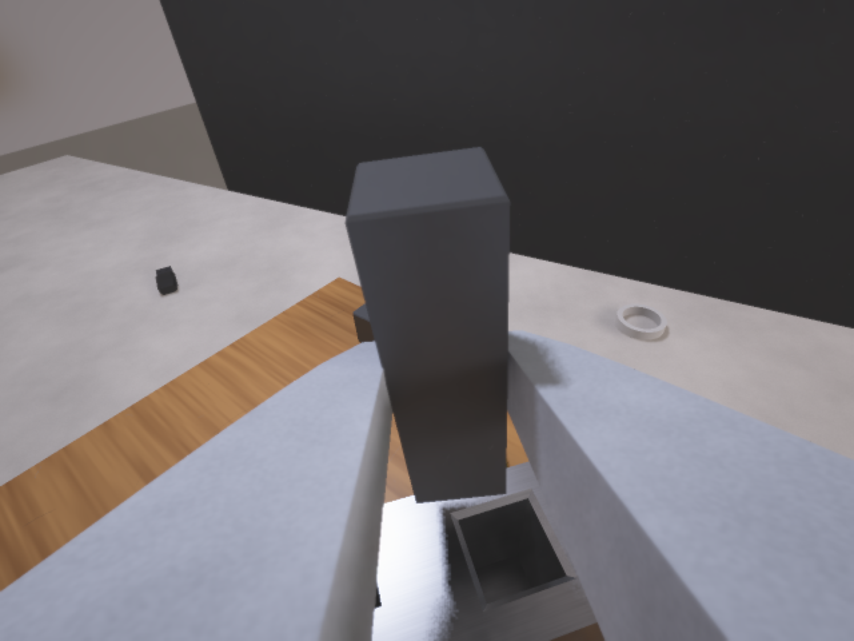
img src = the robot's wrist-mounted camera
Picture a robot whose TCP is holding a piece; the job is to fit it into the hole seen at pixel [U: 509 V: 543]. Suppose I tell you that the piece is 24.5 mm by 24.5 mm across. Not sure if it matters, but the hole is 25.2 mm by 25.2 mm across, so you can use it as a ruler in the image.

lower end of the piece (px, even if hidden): (456, 460)
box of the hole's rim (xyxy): [457, 495, 567, 601]
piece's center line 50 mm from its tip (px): (441, 332)
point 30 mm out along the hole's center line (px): (517, 492)
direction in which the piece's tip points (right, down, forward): [0.11, 0.77, 0.63]
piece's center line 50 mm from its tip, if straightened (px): (454, 331)
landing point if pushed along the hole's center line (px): (456, 504)
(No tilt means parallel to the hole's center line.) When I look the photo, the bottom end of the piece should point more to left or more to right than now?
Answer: left
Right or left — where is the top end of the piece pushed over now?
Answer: It is pushed over to the left.
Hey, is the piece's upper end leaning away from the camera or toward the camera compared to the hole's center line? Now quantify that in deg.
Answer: toward, 0.6°
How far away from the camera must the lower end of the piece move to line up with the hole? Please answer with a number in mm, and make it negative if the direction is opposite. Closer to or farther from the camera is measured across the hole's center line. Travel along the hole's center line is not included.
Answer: -10.2
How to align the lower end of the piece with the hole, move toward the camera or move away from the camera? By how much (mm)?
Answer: toward, 10.2 mm
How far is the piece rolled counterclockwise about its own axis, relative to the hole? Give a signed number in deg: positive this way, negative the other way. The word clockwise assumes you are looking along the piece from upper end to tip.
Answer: -12.8
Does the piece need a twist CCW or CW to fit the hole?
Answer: It needs a 12.8° twist CCW.
